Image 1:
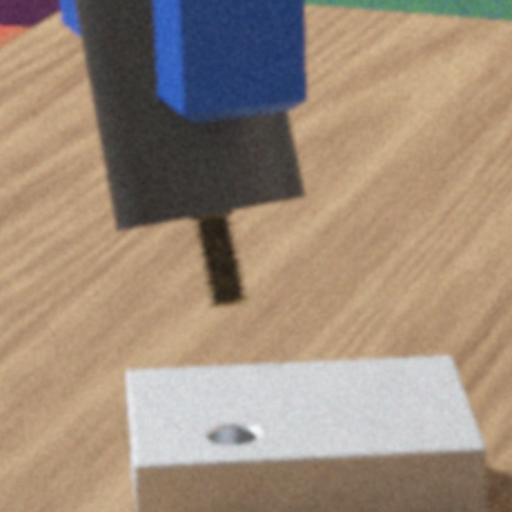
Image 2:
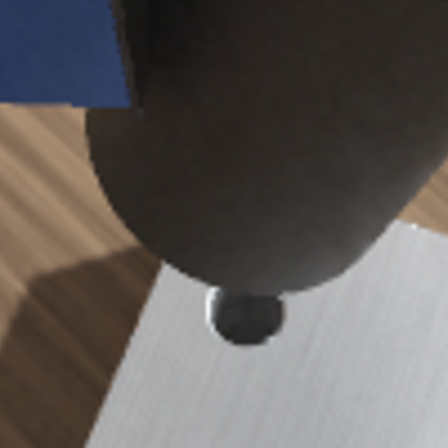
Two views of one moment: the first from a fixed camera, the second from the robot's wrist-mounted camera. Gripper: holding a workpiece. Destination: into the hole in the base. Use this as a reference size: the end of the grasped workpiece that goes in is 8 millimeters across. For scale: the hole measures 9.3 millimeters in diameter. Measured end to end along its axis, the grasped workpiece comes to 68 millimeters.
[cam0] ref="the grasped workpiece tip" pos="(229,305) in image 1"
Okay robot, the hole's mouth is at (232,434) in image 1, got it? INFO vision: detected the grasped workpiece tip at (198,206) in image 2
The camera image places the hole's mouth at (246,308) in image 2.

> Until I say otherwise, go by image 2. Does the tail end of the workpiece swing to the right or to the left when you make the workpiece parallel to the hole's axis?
Left

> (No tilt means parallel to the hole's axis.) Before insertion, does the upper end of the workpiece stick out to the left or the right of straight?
right

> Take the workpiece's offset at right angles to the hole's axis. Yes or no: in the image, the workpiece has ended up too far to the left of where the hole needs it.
Yes

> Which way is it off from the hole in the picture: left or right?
Left

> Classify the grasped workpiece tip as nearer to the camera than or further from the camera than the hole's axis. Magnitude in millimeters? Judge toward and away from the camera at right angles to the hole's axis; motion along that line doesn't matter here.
Further, 2.1 mm
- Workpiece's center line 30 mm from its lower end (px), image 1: (196,135)
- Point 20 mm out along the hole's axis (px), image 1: (229,331)
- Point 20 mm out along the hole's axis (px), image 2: (240,243)
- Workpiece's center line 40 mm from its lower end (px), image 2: (325,21)
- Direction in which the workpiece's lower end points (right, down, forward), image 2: [-0.30, 0.57, 0.76]
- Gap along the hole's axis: 26.8 mm
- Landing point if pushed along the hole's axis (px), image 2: (211,296)
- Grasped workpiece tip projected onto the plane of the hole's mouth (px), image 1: (234,444)

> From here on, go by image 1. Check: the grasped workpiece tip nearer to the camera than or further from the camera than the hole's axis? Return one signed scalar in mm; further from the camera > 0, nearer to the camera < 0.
-4.7

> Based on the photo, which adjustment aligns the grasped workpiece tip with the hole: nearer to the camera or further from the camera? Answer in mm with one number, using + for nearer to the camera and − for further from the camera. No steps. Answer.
-4.7
